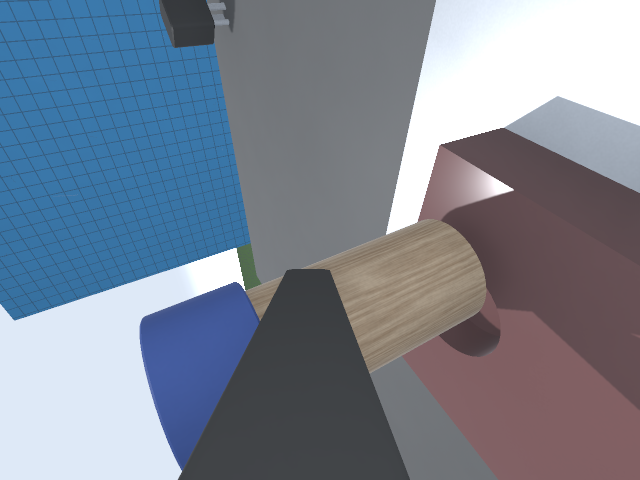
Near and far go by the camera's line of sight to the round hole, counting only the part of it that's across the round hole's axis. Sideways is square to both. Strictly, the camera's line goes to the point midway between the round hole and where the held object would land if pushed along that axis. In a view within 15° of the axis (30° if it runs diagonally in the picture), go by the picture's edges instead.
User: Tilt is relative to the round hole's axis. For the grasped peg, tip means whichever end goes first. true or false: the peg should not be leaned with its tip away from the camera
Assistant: false
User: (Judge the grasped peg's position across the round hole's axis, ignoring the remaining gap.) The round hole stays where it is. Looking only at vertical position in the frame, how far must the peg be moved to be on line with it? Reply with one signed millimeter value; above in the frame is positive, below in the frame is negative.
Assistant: -11.5 mm
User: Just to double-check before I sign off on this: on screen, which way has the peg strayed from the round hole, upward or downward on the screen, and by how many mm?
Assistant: Upward, 11.5 mm
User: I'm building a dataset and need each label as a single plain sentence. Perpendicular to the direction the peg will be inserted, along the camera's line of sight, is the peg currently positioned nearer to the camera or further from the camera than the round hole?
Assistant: It is positioned nearer to the camera.
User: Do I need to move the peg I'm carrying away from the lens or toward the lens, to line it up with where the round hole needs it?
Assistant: I need to move it away from the lens.
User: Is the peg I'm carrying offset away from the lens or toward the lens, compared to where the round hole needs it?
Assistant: It's offset toward the lens.
